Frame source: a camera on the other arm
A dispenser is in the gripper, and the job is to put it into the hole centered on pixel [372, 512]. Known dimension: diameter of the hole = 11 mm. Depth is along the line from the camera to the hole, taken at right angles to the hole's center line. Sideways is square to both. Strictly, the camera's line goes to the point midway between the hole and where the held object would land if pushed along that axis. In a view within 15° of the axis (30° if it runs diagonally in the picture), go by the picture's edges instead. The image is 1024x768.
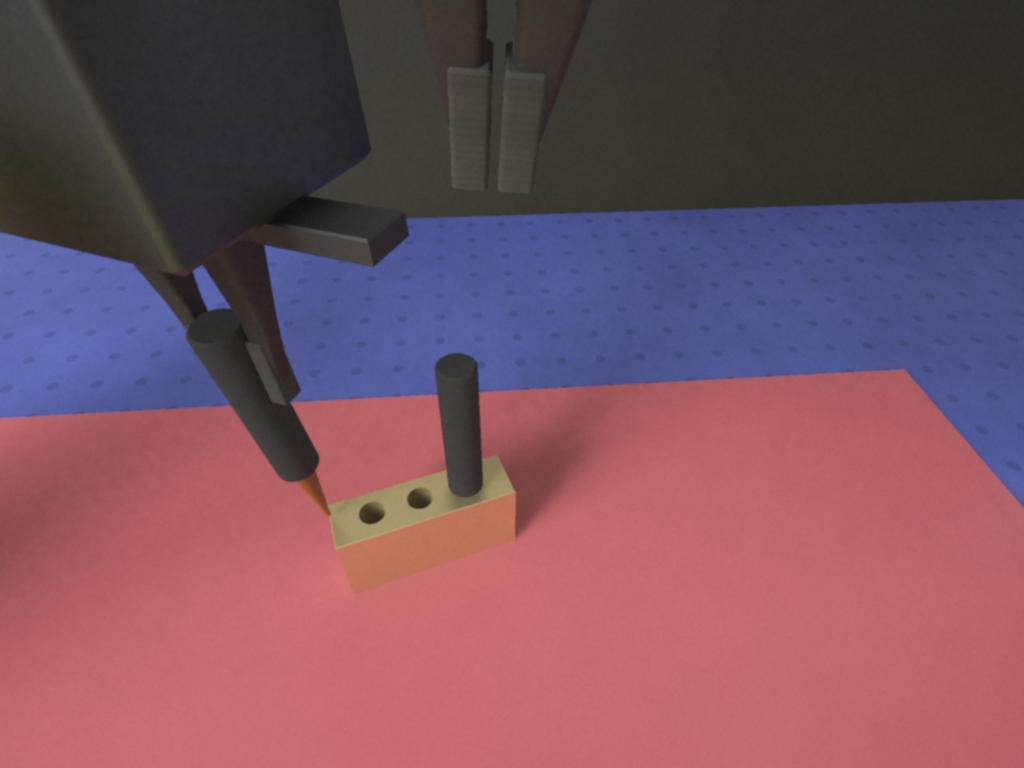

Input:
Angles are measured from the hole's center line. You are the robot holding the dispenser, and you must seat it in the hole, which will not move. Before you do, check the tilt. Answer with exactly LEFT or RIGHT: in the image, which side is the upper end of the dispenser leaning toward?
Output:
LEFT
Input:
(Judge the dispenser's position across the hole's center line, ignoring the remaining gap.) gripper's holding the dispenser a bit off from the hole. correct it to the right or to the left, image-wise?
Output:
to the right
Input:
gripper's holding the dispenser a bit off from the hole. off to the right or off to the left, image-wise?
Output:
to the left
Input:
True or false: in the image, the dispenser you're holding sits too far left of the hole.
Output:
True
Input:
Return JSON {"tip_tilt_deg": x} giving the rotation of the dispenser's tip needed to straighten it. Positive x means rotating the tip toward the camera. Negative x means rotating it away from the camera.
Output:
{"tip_tilt_deg": 5}
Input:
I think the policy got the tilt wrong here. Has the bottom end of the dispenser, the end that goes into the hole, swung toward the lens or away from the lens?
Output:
away
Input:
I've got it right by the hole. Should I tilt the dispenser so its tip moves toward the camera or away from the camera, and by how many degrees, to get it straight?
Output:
Tip toward the camera, 5°
